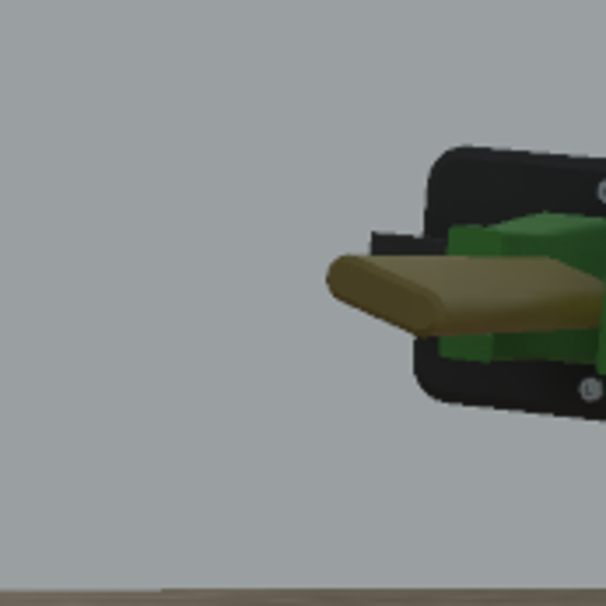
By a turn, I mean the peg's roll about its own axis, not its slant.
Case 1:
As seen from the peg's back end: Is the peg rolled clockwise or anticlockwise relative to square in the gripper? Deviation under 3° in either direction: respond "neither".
anticlockwise
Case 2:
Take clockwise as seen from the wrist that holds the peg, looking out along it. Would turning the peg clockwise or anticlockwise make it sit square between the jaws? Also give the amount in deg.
clockwise, 17°
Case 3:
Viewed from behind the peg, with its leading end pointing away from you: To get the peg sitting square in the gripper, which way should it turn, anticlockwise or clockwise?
clockwise
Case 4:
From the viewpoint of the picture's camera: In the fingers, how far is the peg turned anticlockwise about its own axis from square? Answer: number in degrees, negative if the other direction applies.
-17
